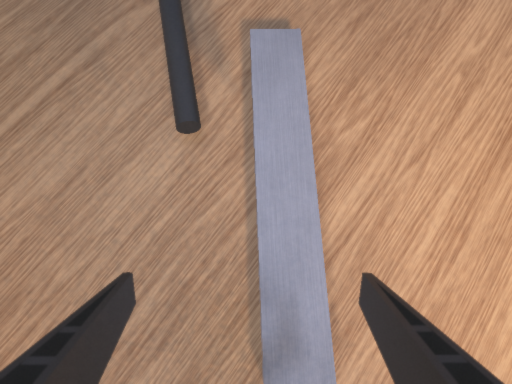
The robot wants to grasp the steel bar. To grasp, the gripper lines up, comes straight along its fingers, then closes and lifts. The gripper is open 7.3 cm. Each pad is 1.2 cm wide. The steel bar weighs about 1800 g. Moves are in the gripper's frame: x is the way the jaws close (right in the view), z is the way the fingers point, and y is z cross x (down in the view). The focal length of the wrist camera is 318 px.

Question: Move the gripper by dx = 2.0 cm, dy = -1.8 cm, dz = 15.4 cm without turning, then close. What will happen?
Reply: It swings in the fingers, since they grip too far from its center of mass.

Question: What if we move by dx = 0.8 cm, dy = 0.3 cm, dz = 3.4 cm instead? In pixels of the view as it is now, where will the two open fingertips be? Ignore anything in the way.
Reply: (182, 248) and (352, 248)

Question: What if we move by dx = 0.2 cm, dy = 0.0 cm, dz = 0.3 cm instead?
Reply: (142, 282) and (362, 282)

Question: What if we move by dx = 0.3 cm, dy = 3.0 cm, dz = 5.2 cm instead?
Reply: (182, 280) and (326, 280)

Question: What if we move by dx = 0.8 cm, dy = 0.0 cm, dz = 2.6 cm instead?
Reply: (177, 249) and (358, 250)

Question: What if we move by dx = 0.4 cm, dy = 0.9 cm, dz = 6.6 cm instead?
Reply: (187, 229) and (325, 230)

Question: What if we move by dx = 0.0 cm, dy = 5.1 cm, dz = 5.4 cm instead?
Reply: (179, 311) and (316, 311)

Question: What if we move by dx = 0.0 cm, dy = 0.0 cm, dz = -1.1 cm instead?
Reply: (121, 310) and (372, 310)
